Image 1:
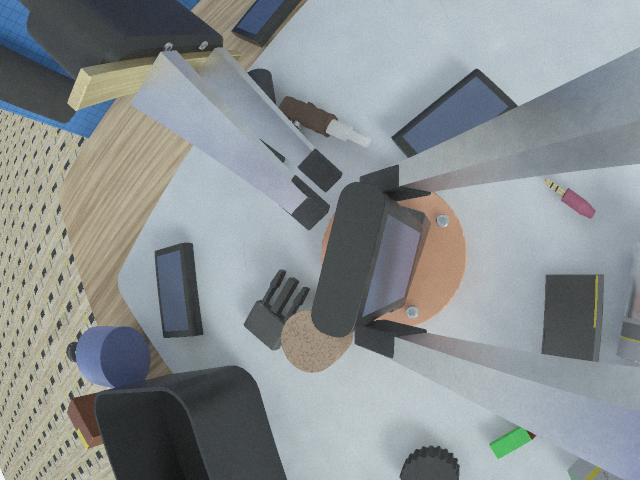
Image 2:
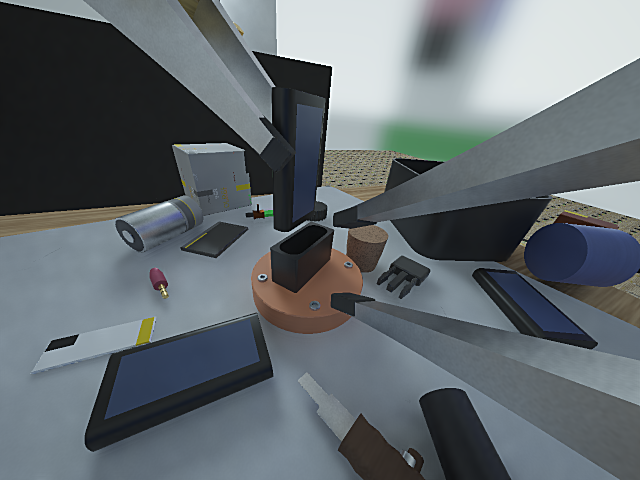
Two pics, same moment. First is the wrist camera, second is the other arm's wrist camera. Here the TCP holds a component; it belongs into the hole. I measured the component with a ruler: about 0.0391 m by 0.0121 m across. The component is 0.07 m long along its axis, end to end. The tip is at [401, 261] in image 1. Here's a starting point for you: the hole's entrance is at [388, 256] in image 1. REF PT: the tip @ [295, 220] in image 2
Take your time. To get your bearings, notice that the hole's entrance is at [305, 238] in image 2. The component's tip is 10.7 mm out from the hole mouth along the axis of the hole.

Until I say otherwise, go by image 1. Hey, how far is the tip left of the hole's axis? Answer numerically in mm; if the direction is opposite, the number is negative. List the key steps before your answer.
Tip at [401, 261], hole at [388, 256]
Gap along the axis ≈ 10.7 mm
Pushed straight in, it lands at [405, 262]
Its miss has a component of 17.0 px right
Scale that way ≈ 2.13 px/mm
Offset = 17.0 / 2.13 = 8.0 mm
Answer: -8.0
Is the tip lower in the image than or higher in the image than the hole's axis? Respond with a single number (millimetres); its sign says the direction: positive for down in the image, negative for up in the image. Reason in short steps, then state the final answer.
Tip at [401, 261], hole at [388, 256]
Gap along the axis ≈ 10.7 mm
Pushed straight in, it lands at [405, 262]
Its miss has a component of 6.7 px down in the image
Scale that way ≈ 2.17 px/mm
Offset = 6.7 / 2.17 = 3.1 mm
Answer: 3.1
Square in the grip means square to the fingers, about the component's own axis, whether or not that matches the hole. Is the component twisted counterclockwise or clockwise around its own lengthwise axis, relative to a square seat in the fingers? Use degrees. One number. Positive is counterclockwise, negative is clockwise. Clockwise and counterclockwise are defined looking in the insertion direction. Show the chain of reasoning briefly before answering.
Across its tip, its midline runs from [389, 305] to [411, 217]
Square in the fingers, that would run from [399, 307] to [402, 216]
So it's rolled about 13° clockwise
Answer: -13
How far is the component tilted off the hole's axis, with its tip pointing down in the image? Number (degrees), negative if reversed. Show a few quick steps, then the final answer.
Tip at [401, 261]
50 mm back along its center line: [368, 260]
If it were straight, that would be at [370, 255]
The difference has a component of 5.6 px down in the image
At about 3.38 px/mm, that's 5.6 / 3.38 = 1.7 mm
Its back end leans asin(1.7 / 50) = 2° that way, so its tip points up in the image
Answer: -2
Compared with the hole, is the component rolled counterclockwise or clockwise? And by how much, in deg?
Counterclockwise, 4°
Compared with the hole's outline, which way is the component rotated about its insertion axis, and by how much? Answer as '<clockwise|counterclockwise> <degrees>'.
counterclockwise 4
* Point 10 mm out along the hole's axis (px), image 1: [383, 255]
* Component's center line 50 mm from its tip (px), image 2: [299, 137]
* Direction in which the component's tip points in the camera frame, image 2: [-0.10, 0.84, 0.53]
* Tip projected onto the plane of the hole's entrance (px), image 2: [295, 234]
